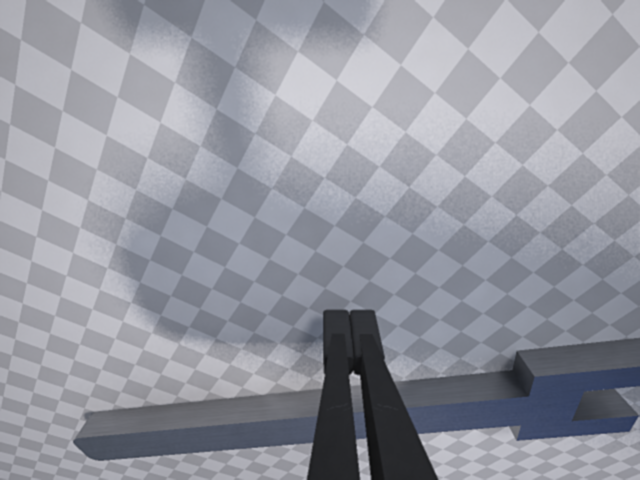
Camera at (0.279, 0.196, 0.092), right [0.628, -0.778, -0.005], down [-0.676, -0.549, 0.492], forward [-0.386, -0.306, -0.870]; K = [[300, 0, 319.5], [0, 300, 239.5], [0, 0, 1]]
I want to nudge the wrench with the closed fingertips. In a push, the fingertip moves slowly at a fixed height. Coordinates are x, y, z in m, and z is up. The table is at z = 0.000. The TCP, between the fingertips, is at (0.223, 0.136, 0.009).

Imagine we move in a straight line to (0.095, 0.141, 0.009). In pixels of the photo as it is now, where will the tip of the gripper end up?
(183, 451)

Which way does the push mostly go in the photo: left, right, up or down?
left

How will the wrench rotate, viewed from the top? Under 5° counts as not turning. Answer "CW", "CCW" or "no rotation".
CCW
